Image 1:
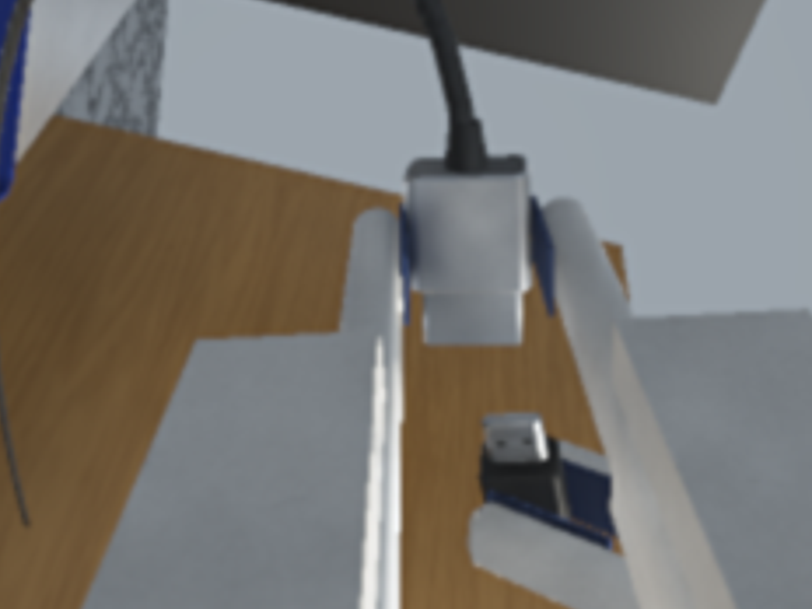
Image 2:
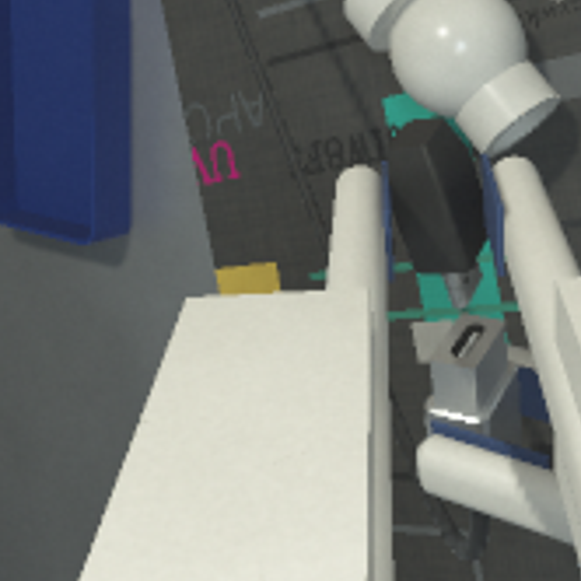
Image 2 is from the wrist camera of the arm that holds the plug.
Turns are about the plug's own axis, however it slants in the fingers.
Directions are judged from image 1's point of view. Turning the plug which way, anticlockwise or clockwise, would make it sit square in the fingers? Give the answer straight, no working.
Clockwise

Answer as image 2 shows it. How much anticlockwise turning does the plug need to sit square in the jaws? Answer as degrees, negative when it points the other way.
24.4

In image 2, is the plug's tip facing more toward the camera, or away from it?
Away

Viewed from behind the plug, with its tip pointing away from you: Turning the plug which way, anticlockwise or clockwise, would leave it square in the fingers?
Anticlockwise

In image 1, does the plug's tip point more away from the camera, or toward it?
Toward
